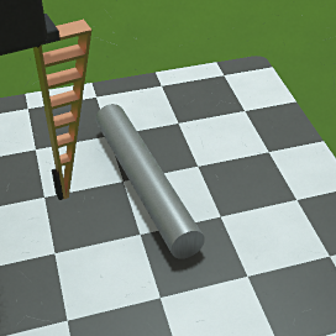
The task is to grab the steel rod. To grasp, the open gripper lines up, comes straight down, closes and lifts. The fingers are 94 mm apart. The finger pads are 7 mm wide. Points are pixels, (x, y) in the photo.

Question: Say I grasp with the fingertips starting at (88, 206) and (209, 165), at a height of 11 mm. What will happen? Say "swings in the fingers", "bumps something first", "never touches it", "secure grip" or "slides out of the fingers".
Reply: secure grip
